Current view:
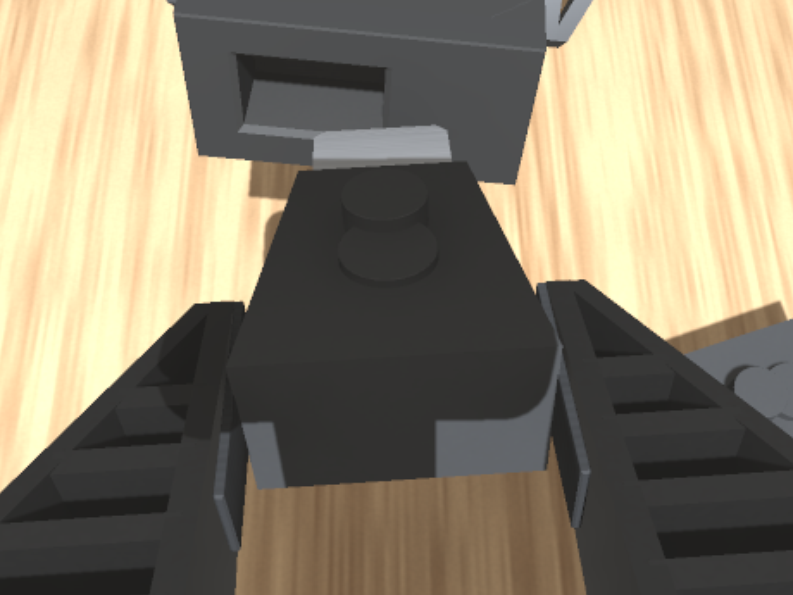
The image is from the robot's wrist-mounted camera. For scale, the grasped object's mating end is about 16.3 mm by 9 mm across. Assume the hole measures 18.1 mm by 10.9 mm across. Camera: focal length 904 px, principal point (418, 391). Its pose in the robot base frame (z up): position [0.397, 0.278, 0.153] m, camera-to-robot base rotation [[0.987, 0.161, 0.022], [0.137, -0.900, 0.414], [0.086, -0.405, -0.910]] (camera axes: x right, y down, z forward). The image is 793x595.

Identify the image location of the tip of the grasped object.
(381, 155)
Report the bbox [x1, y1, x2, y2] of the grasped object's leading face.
[324, 125, 436, 184]
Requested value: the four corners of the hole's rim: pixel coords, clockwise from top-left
(234, 58), (385, 72), (381, 141), (242, 128)
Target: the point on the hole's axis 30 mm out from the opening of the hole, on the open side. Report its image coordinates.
(279, 290)
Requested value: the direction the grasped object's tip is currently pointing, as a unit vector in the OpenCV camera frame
[-0.06, -0.73, 0.68]
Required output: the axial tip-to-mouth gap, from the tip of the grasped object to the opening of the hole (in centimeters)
0.42 cm
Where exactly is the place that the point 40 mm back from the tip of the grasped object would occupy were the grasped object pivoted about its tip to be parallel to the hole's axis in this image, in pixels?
(352, 428)
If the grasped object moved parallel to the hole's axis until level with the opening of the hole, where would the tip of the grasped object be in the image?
(384, 132)
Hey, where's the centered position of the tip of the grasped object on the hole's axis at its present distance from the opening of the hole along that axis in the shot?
(307, 124)
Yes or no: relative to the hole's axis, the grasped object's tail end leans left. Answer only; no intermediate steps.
no
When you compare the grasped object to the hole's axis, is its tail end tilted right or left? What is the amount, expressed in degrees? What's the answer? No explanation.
right, 5°
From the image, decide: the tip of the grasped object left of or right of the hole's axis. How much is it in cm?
right, 0.97 cm
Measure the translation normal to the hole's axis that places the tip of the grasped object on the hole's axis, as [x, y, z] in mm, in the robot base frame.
[-9.4, -0.2, 3.7]
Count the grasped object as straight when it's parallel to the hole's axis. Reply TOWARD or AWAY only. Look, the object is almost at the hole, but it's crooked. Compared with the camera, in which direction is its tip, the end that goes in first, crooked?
AWAY
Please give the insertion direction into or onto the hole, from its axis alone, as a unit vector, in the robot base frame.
[-0.07, 0.99, -0.13]
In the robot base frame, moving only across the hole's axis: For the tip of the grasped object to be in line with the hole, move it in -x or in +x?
-x
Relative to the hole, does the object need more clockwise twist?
Yes.
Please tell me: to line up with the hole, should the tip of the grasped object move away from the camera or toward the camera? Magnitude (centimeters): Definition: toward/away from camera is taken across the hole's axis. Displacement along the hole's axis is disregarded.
toward, 0.30 cm
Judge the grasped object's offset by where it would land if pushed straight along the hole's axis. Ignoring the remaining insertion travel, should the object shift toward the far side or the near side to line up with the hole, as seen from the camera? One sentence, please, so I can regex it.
It should shift toward the near side.
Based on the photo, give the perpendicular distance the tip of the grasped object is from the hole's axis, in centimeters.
1.01 cm
